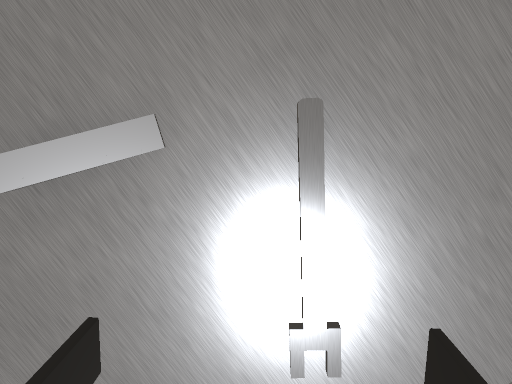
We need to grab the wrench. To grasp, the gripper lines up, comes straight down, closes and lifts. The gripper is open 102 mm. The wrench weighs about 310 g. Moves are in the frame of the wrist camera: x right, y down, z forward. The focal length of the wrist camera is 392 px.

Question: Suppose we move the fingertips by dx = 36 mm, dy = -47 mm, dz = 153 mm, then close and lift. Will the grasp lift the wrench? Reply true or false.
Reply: true

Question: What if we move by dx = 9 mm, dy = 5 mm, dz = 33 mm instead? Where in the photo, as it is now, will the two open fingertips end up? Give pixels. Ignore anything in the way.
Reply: [156, 324] and [414, 333]

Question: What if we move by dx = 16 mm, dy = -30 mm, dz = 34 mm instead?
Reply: [172, 237] and [428, 244]
